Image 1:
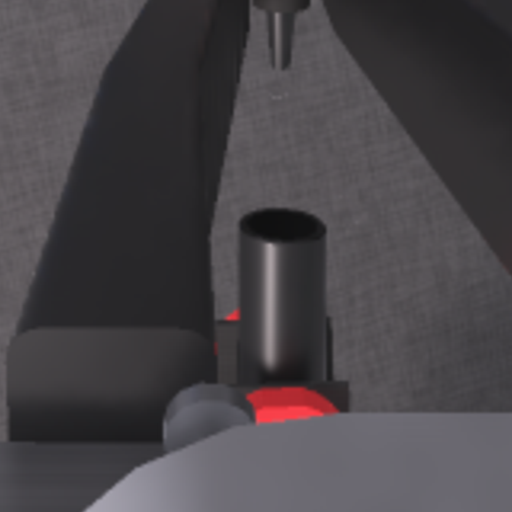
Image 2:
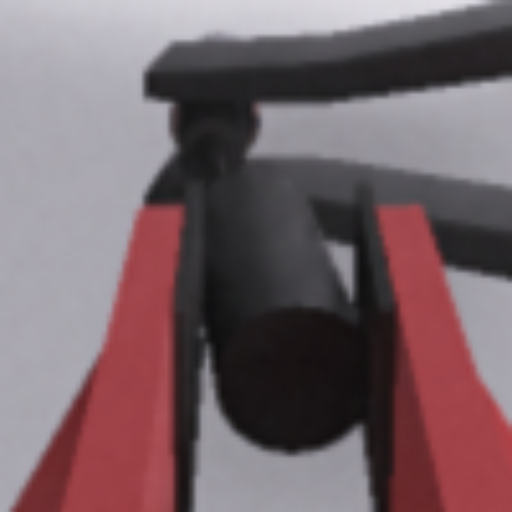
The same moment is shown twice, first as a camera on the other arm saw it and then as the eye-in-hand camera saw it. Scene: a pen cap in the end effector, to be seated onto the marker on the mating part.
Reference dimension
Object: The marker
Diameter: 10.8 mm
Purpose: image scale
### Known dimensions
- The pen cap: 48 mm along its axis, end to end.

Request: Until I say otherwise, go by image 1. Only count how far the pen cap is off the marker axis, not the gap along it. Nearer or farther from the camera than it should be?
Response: nearer

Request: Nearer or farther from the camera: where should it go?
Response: farther

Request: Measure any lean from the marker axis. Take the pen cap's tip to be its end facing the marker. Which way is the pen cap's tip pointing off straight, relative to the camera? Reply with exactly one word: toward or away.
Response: away

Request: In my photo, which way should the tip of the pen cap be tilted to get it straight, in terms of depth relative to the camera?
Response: Toward the camera
